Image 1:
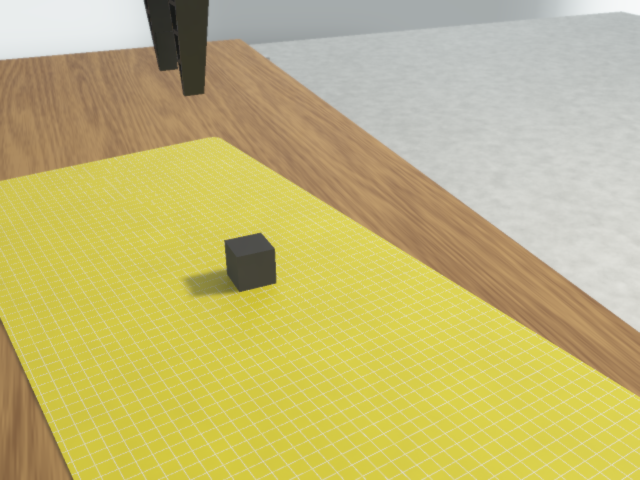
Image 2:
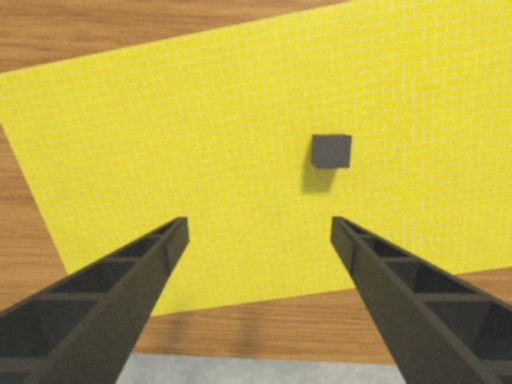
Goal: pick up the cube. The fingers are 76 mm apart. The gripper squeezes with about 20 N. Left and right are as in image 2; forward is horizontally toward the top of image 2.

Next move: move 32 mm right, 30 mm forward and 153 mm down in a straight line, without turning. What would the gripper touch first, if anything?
The cube
